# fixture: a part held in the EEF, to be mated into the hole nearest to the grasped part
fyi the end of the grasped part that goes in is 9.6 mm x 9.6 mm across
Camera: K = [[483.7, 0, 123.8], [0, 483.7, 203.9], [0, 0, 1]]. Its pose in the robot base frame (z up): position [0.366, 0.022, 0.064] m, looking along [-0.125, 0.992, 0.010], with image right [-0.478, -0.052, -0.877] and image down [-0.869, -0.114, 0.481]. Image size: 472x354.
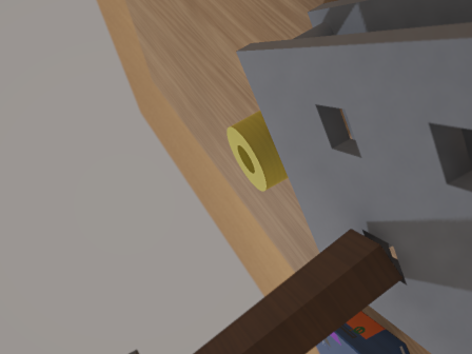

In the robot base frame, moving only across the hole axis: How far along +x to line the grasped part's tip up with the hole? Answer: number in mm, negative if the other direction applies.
-1.6
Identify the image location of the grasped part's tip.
(376, 252)
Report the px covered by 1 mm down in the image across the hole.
5.2
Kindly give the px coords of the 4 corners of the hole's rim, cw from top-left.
(361, 229), (393, 245), (407, 285), (375, 265)
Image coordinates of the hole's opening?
(383, 256)
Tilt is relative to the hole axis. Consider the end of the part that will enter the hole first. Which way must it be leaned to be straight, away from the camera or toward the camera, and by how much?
Away from the camera, 7°
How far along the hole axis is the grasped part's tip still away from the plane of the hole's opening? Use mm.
1.1 mm
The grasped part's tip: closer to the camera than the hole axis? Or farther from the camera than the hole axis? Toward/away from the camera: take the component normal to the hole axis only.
closer
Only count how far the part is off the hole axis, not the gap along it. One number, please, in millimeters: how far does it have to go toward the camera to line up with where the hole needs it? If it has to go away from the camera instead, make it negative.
-0.9 mm
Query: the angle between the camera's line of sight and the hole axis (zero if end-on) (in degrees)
69°
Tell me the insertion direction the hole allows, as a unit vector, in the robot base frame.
[0.00, 0.00, -1.00]
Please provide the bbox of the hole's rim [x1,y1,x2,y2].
[361, 229, 407, 285]
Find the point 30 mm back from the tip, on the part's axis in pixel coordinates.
(260, 343)
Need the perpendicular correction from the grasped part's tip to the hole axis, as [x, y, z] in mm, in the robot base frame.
[-1.6, 0.2, 0.0]
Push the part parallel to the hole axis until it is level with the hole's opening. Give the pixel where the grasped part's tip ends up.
(381, 249)
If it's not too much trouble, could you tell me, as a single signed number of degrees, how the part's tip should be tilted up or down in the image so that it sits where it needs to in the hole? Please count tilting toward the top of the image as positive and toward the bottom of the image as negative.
-9°
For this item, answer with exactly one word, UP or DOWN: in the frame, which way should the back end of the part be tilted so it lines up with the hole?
UP
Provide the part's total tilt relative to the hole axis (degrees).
12°
